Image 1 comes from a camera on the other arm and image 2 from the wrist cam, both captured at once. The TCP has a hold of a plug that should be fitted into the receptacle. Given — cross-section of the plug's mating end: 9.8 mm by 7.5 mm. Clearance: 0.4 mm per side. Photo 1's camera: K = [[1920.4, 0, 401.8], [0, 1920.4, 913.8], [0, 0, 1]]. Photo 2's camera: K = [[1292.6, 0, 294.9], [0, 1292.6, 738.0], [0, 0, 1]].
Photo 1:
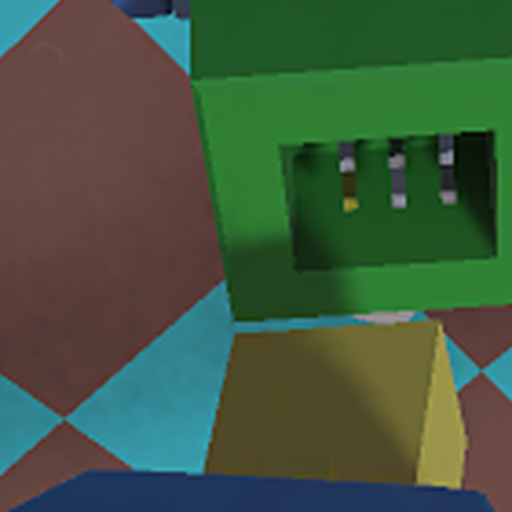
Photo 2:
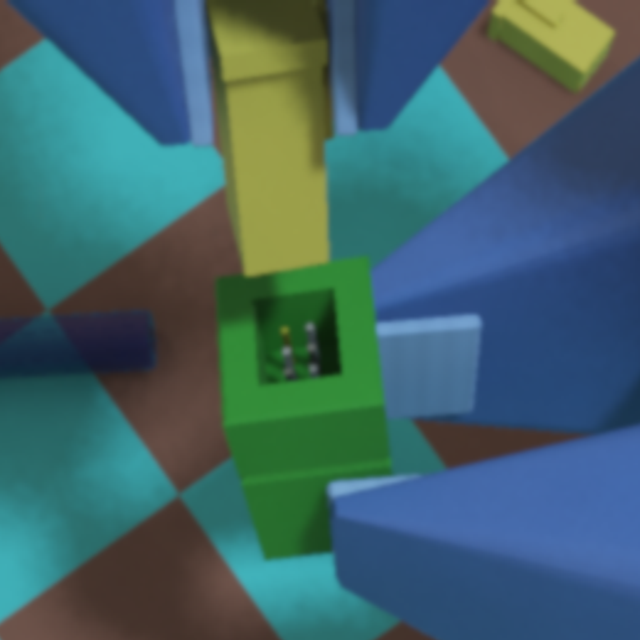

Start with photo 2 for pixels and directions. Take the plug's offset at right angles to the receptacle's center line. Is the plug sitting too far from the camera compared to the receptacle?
Yes
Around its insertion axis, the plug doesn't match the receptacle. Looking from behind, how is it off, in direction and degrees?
Counter-clockwise by 8°
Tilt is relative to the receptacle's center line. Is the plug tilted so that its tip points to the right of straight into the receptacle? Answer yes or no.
no
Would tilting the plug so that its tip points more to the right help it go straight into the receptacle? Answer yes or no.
yes
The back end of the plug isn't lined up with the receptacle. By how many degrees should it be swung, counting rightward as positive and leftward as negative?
-6°
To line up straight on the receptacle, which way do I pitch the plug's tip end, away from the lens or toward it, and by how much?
Away from the lens, 8°
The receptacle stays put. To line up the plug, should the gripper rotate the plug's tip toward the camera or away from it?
Rotate the tip 8° away from the camera.
